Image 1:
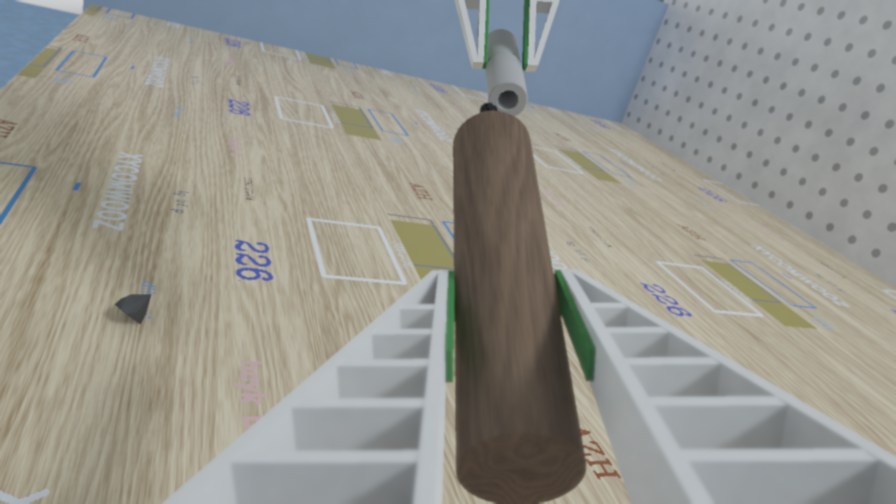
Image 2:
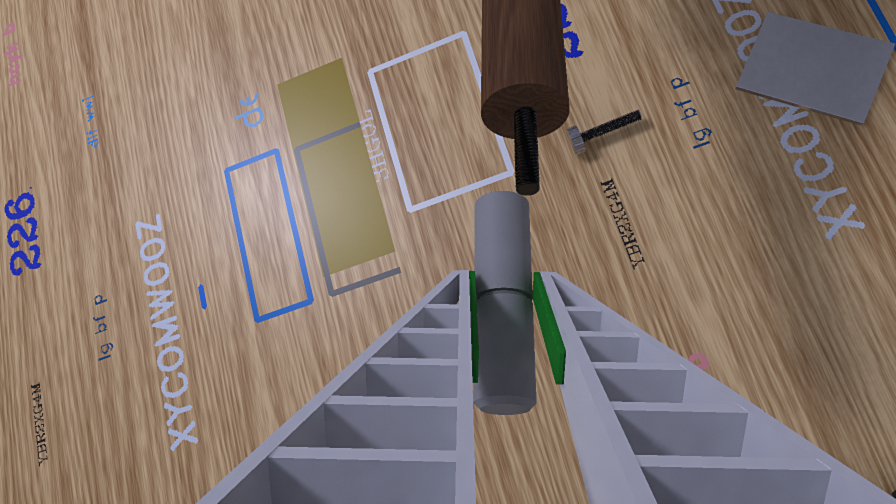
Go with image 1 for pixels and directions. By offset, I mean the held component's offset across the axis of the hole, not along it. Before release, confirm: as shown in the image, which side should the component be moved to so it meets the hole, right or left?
Right

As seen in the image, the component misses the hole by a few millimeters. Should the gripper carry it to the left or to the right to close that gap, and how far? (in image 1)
To the right, 6.6 mm

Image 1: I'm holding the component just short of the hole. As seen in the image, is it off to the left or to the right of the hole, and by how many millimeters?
To the left, 6.6 mm
